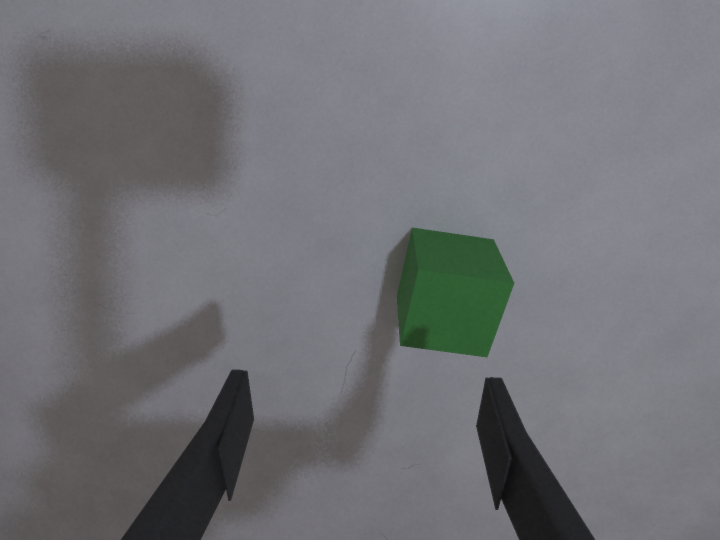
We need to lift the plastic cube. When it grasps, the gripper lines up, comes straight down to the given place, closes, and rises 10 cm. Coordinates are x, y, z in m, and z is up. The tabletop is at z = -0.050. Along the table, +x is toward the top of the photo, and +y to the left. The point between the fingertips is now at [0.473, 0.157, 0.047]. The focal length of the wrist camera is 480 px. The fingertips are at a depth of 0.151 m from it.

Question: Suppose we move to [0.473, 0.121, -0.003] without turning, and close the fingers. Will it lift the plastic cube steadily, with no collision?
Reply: No

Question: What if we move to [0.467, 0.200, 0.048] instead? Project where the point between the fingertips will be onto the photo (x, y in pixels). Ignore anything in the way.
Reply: [229, 412]

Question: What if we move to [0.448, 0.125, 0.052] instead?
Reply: [462, 468]
